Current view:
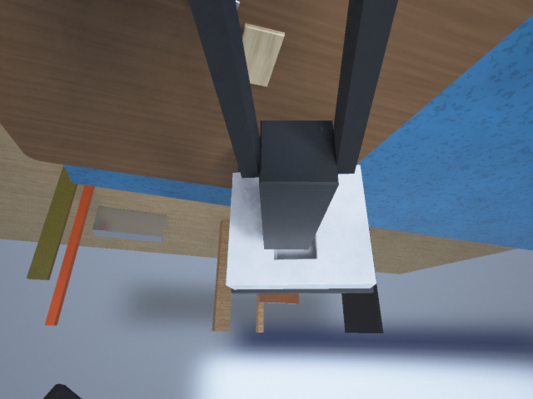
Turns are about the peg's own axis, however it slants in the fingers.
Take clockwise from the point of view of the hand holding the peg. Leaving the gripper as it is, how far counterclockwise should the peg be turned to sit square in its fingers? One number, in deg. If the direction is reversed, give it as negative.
0
